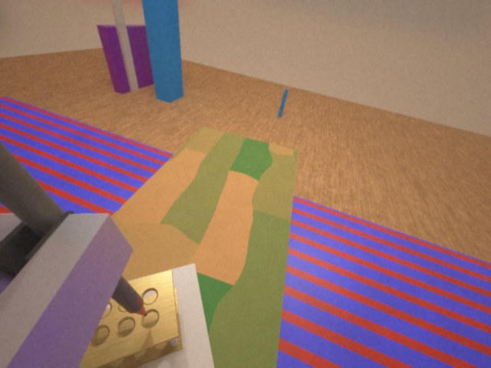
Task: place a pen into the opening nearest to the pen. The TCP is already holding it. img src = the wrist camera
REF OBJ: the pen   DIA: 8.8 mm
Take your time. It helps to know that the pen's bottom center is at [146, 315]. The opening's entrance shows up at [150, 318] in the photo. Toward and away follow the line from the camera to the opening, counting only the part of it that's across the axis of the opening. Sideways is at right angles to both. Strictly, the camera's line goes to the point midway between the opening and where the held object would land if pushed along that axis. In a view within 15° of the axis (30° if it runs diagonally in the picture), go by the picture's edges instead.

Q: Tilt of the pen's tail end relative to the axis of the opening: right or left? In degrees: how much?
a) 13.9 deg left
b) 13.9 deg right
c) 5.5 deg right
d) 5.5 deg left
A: d
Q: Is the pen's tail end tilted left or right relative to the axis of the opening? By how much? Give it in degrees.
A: left, 5.5 deg
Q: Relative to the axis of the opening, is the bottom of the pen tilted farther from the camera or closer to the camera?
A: closer
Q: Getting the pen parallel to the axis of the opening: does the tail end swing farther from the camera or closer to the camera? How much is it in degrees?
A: closer, 6.1 deg
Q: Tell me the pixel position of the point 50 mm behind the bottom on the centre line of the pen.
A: [110, 280]
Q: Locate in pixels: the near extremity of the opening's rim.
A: [153, 324]
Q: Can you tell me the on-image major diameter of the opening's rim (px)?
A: 18 px
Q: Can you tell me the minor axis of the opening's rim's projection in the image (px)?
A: 13 px
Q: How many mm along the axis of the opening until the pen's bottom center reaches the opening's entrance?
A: 10 mm
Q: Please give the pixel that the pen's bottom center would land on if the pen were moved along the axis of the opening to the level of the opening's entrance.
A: [148, 320]
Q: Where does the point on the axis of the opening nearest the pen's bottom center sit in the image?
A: [147, 313]
